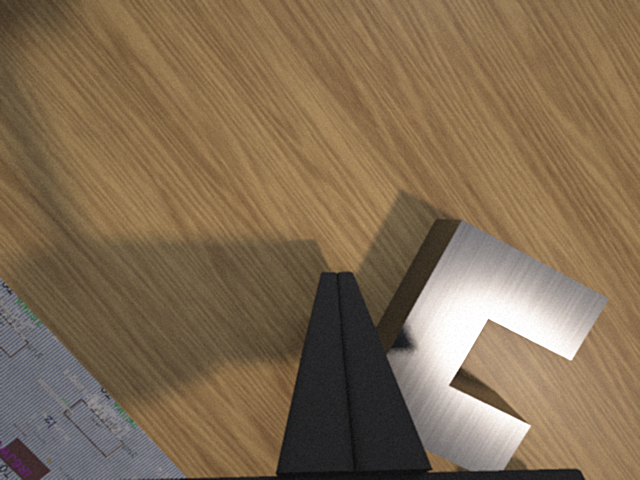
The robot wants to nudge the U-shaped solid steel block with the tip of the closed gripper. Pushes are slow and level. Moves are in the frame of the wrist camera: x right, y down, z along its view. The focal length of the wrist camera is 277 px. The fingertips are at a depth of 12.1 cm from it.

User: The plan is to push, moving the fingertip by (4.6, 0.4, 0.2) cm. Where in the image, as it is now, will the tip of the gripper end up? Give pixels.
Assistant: (440, 288)

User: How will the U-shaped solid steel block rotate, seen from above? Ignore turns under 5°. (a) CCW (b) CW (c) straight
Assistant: b

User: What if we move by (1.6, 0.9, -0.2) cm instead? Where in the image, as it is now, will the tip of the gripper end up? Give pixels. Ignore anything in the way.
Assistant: (374, 303)

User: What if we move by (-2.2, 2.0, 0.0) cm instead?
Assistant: (285, 325)
